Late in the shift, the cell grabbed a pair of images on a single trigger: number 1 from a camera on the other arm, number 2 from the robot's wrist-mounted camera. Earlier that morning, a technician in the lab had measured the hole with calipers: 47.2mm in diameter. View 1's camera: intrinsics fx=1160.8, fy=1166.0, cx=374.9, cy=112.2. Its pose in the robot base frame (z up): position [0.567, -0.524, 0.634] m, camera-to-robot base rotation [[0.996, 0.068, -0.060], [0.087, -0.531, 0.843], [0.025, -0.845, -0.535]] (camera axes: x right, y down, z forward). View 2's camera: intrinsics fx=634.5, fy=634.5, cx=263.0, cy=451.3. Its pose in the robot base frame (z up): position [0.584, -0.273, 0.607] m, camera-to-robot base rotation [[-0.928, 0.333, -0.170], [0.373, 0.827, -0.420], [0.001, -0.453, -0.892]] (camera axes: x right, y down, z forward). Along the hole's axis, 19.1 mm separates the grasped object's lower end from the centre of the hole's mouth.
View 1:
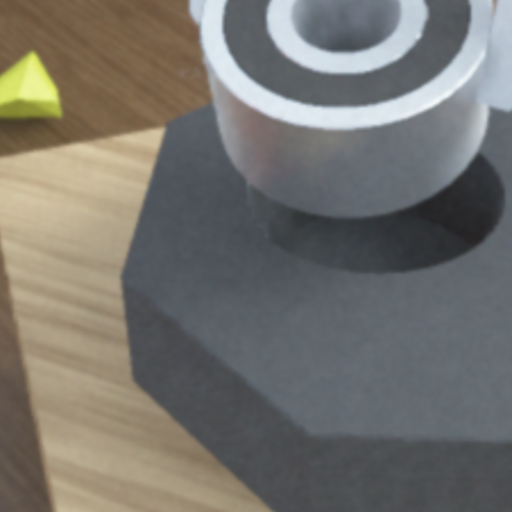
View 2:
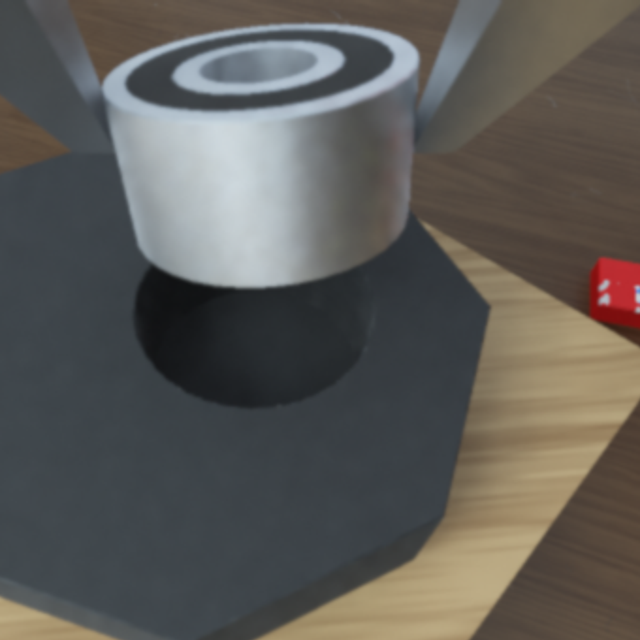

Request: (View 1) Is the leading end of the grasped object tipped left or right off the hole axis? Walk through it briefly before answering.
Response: Leading end at (353, 106)
20 mm back along its center line: (347, 26)
If it were straight, that would be at (355, 3)
The difference has a component of 6.9 px left
At about 6.14 px/mm, that's 6.9 / 6.14 = 1.1 mm
Its back end leans asin(1.1 / 20) = 3° that way, so its leading end points right
Answer: Right
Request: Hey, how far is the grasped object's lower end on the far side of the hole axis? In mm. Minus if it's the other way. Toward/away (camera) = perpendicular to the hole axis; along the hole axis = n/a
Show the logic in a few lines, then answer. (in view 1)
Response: View 1: leading end at (353, 106), hole at (375, 189)
View 2: leading end at (270, 214), hole at (254, 304)
Let g be the gap along the axis, d the offset away from view 1's camera, and s the offset to the right in view 1
s ≈ -4.4 mm
In view 1 it looks 14.2 mm out along the axis: 0.81 g + 0.59 d + 0.01 s = 14.2
In view 2 it looks 15.2 mm out along the axis: 0.64 g - 0.69 d - 0.33 s = 15.2
Solving: g = 19.2 mm, d = -2.2 mm
Answer: -2.2
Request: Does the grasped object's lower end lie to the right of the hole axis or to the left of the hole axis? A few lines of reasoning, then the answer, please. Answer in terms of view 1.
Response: Leading end at (353, 106), hole at (375, 189)
Gap along the axis ≈ 19.1 mm
Pushed straight in, it lands at (351, 195)
Its miss has a component of 23.9 px left
Scale that way ≈ 5.44 px/mm
Offset = 23.9 / 5.44 = 4.4 mm
Answer: Left
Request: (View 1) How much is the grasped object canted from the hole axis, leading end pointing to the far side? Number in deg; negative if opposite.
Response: 18
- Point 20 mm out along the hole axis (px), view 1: (378, 96)
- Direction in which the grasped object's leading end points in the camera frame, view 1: [0.03, 0.64, 0.77]
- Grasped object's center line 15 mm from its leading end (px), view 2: (262, 122)
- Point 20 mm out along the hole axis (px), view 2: (252, 227)
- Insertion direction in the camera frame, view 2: [0.00, 0.45, 0.89]
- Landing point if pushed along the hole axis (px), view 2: (269, 289)
